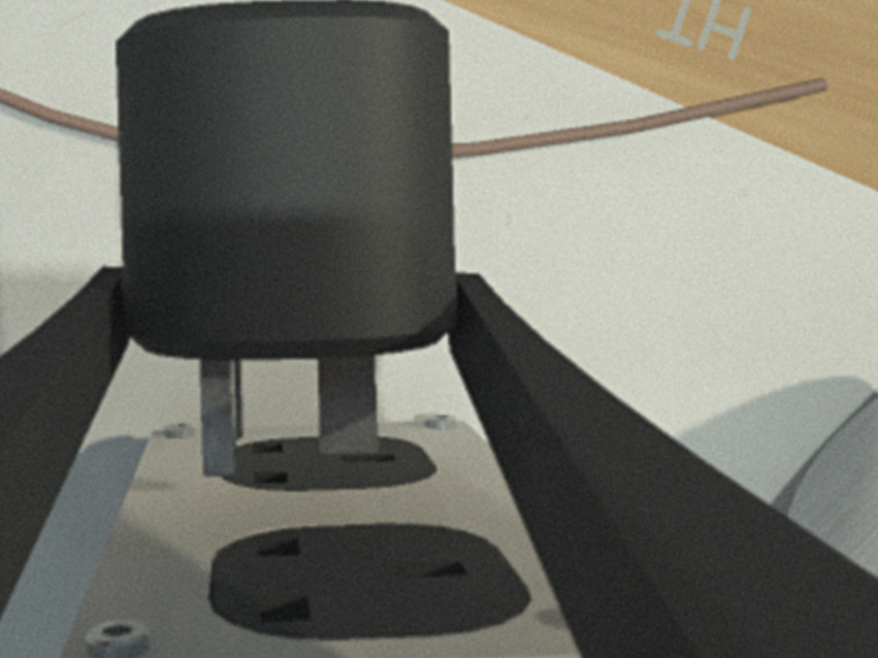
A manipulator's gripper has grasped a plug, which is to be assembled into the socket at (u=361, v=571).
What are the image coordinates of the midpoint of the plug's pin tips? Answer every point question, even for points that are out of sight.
(294, 451)
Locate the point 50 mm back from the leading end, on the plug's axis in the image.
(283, 89)
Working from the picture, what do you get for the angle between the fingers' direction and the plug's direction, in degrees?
100 deg
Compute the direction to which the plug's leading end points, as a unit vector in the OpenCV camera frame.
[0.03, 1.00, 0.02]
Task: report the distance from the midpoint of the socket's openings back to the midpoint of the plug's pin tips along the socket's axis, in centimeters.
0.95 cm
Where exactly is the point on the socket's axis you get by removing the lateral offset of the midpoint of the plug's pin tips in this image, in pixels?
(359, 492)
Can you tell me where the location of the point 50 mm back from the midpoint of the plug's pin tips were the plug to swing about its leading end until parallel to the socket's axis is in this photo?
(283, 89)
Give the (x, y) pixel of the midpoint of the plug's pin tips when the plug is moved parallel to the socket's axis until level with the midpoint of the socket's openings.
(296, 519)
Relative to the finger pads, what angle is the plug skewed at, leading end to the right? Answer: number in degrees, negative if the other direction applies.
3
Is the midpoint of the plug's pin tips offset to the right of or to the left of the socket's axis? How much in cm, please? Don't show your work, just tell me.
Left, 0.81 cm
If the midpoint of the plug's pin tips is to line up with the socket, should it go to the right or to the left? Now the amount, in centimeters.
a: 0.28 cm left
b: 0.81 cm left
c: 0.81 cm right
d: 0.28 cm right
c
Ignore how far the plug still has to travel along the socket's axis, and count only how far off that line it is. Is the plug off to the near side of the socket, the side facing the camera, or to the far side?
far
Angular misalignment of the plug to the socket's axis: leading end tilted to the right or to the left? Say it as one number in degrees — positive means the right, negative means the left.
0
